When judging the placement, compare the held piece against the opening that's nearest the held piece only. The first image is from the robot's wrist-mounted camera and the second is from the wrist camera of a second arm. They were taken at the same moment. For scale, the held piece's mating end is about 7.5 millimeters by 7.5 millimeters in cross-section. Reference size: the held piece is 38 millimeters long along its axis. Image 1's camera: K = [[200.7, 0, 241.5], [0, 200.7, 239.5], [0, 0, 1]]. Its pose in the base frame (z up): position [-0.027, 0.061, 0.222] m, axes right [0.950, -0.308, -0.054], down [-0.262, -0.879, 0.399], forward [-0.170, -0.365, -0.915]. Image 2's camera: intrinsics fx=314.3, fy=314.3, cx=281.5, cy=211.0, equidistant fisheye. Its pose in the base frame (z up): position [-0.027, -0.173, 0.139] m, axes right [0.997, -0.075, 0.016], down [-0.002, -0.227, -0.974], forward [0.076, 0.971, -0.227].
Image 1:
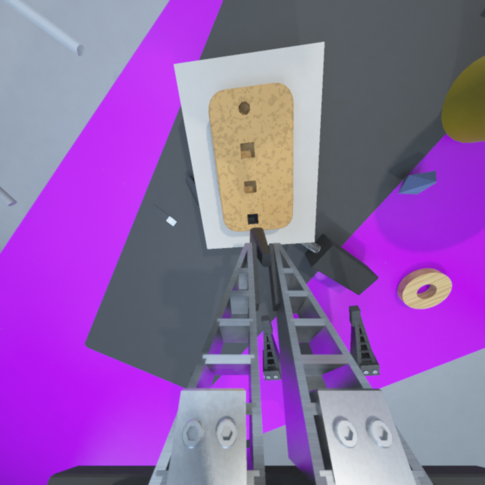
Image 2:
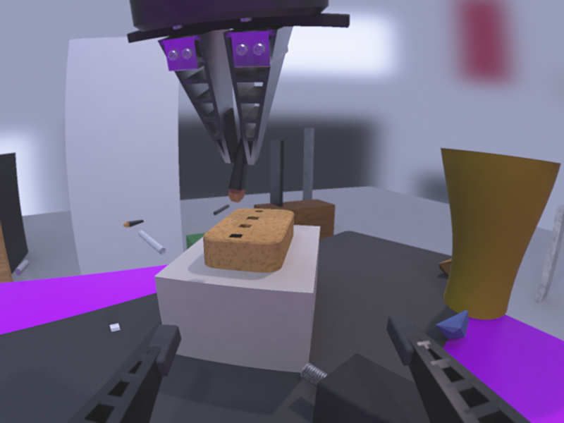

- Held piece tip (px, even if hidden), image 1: (254, 233)
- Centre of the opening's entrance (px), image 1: (252, 219)
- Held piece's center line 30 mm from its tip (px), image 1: (263, 253)
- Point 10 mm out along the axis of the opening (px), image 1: (252, 223)
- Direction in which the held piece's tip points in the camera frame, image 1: [-0.09, -0.36, 0.93]
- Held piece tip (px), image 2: (235, 201)
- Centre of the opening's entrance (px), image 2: (236, 235)
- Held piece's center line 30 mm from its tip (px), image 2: (242, 152)
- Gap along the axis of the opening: 22.8 mm
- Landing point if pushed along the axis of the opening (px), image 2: (236, 237)
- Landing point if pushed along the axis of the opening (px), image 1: (254, 222)
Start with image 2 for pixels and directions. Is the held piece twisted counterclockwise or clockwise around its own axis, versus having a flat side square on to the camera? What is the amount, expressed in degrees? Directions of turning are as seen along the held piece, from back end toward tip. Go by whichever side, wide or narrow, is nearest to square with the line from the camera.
Unclear from this view: probably between 28° clockwise and 11° counterclockwise. I'd look again from closer, or from another side.
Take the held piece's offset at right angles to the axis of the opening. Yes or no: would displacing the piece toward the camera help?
No
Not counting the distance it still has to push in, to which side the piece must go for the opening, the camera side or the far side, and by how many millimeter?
To the far side, 2.7 mm.
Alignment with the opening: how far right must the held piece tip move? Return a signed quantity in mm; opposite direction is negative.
-0.3
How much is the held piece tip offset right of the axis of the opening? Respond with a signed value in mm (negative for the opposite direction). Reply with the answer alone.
+0.3
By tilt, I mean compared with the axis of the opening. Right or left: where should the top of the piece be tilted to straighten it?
left
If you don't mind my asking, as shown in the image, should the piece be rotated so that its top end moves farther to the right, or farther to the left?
Its top end should move 8° farther to the left.
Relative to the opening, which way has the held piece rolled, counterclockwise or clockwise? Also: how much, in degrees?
Clockwise, 5°
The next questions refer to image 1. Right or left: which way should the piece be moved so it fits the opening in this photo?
left
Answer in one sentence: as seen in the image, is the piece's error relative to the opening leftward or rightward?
Its error is rightward.
